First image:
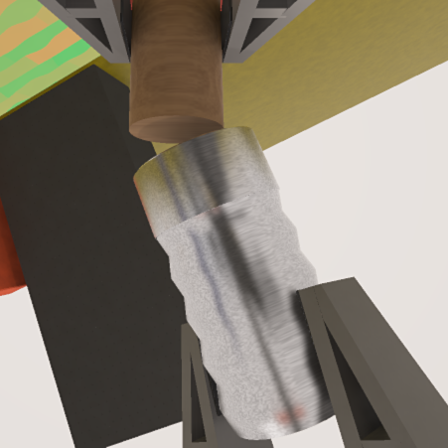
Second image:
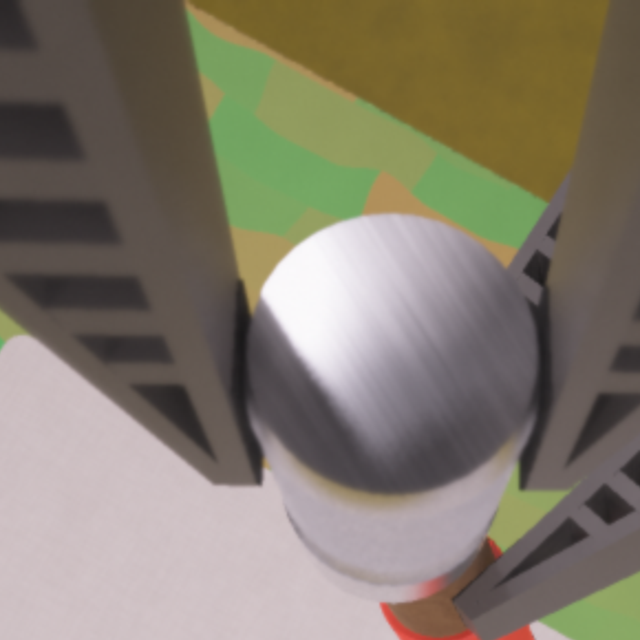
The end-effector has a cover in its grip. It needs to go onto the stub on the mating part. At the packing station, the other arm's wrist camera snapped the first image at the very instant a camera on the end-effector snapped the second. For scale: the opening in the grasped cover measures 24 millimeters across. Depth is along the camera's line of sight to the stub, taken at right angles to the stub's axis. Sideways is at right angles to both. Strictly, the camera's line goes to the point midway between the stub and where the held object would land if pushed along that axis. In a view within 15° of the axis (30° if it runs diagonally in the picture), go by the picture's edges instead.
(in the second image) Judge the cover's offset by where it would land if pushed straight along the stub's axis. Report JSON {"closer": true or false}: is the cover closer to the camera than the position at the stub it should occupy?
{"closer": true}

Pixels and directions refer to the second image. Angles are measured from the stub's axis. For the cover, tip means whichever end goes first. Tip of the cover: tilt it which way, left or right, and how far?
7.2° to the right

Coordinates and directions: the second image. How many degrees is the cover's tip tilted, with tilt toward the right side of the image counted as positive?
-7.2°

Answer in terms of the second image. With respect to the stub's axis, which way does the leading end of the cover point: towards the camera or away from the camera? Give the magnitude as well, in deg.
20.1° away

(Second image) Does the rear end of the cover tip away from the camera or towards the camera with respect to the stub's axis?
towards

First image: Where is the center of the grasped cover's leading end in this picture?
(193, 156)

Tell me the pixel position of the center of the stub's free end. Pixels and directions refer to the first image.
(176, 131)

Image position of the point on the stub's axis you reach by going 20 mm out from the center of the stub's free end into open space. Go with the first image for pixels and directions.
(176, 216)

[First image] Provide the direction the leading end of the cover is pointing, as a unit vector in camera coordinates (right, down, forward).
[-0.36, -0.90, 0.26]

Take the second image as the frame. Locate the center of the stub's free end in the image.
(396, 494)

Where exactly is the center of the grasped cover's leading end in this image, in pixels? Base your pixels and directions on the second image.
(391, 504)

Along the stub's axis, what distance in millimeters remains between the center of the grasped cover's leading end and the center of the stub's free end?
5.5 mm

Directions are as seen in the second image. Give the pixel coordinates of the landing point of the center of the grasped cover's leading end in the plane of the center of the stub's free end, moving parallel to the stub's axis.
(400, 521)

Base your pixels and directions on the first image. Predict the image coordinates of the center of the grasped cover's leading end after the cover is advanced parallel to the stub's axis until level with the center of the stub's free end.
(193, 134)

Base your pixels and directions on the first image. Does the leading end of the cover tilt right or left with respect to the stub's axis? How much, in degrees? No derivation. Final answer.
21.2° left

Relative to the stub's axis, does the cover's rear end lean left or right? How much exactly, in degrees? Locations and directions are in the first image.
21.2° right

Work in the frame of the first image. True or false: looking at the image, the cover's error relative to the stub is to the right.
True

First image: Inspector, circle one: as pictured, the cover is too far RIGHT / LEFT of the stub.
Right
